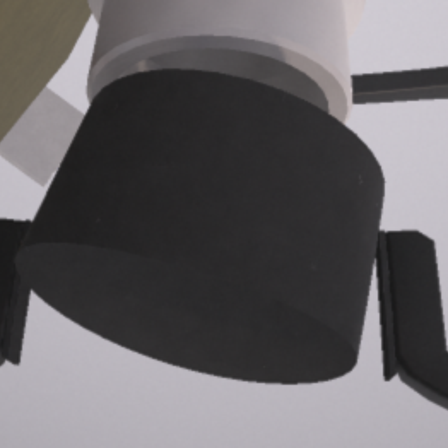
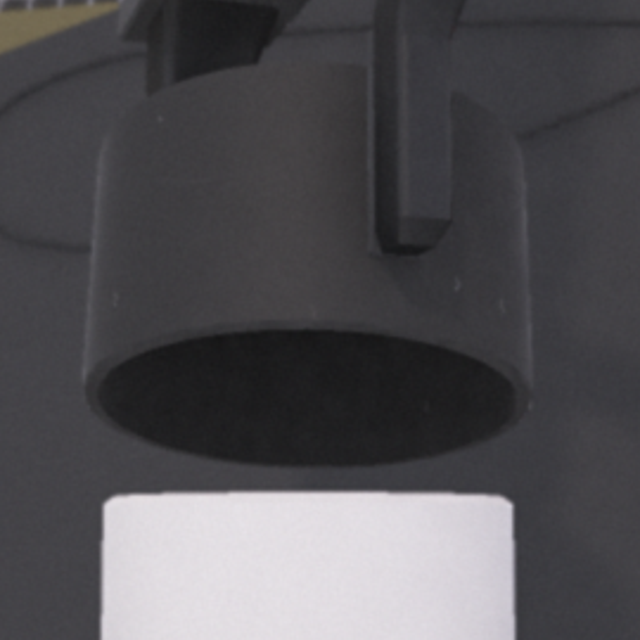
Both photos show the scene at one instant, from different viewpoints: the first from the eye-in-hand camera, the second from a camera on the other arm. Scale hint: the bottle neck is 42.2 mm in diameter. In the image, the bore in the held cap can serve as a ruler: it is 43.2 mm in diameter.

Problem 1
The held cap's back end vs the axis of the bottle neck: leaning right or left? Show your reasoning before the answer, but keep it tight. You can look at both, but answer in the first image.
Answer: Leading end at (231,168)
20 mm back along its center line: (193,285)
If it were straight, that would be at (227,294)
The difference has a component of 33.4 px left
At about 7.42 px/mm, that's 33.4 / 7.42 = 4.5 mm
Its back end leans asin(4.5 / 20) = 13° that way, so its leading end points right
So: left

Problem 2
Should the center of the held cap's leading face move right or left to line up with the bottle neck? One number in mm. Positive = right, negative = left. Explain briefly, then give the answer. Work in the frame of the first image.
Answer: Leading end at (231,168), bottle neck at (218,113)
Gap along the axis ≈ 9.4 mm
Pushed straight on, it lands at (233,115)
Its miss has a component of 14.8 px right
Scale that way ≈ 6.36 px/mm
Offset = 14.8 / 6.36 = 2.3 mm
So: -2.3

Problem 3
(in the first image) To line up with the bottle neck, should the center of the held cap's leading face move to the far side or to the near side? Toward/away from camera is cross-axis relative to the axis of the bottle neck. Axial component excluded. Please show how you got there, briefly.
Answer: The first image: leading end at (231,168), bottle neck at (218,113)
The second image: leading end at (307,406), bottle neck at (308,498)
Let g be the gap along the axis, d the offset away from the first image's camera, and s the offset to the right in the first image
s ≈ 2.3 mm
In the first image it looks 8.4 mm out along the axis: 0.86 g + 0.52 d - 0.01 s = 8.4
In the second image it looks -0.1 mm across the axis (right is positive): -0.97 d + 0.25 s = -0.1
Solving: g = 9.4 mm, d = 0.7 mm
So: near side

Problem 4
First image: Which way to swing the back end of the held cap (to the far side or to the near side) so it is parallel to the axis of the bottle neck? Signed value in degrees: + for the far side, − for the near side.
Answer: 4

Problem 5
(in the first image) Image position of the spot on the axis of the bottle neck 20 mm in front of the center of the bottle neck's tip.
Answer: (212,230)

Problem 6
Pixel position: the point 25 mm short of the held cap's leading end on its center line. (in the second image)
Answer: (310,190)

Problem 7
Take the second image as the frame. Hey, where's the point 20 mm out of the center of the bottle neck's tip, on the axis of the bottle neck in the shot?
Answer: (308,309)

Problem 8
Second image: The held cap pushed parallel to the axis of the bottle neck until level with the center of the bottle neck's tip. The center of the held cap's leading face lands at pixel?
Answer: (307,497)

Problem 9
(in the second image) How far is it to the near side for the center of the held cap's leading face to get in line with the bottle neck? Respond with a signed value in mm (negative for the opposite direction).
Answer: -2.4

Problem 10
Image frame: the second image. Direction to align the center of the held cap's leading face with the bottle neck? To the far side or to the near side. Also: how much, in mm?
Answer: far side, 2.4 mm

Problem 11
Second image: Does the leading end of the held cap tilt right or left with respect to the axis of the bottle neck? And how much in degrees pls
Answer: left, 1 degree
